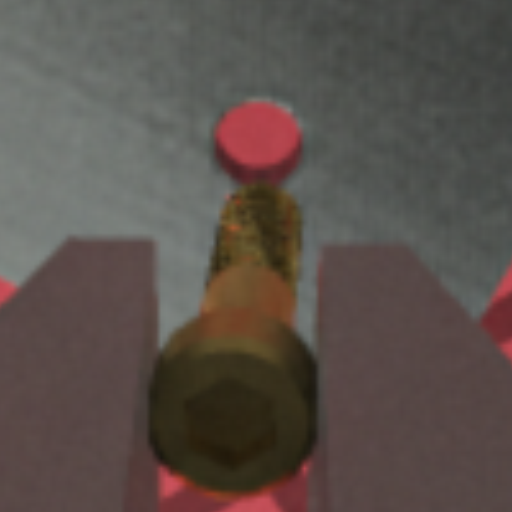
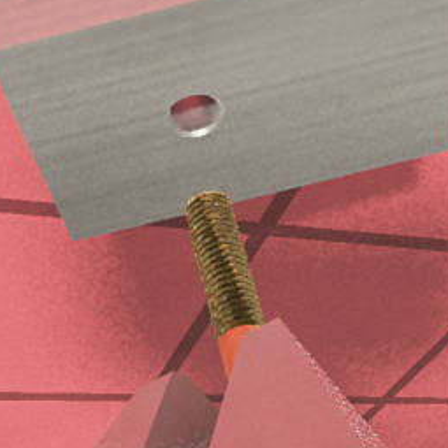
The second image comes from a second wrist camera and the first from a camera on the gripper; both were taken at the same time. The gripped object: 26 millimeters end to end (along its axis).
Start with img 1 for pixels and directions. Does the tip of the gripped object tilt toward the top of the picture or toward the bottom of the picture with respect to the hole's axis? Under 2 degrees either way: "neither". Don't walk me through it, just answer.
neither

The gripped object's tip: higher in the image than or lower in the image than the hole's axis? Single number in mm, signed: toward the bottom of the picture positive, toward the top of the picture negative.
1

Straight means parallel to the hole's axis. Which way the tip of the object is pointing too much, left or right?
It points too much to the right.

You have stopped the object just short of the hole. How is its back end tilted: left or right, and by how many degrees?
Left, 2°

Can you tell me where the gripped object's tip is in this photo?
[261, 221]

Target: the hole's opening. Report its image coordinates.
[258, 147]

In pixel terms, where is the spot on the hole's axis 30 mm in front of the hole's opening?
[254, 315]

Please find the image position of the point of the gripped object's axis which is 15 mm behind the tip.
[246, 321]

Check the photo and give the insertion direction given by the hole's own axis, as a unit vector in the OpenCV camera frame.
[0.04, -0.29, 0.96]

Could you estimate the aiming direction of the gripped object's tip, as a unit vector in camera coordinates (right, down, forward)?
[0.08, -0.31, 0.95]

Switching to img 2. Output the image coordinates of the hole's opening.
[195, 116]

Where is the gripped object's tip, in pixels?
[207, 205]

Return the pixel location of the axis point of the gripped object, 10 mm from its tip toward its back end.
[233, 303]

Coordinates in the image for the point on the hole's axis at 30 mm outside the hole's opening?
[267, 415]

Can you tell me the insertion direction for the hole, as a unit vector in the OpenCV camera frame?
[-0.20, -0.87, 0.46]

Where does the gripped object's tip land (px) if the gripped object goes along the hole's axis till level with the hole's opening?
[184, 110]

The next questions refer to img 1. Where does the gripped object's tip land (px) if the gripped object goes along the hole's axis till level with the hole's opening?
[262, 171]

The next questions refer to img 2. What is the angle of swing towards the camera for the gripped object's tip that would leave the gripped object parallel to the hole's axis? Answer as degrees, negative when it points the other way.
2

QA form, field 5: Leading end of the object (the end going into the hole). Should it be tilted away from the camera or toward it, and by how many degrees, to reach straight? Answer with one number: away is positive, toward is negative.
-2°

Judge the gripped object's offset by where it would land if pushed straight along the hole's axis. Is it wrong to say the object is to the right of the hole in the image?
Yes

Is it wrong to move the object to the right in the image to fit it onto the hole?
No
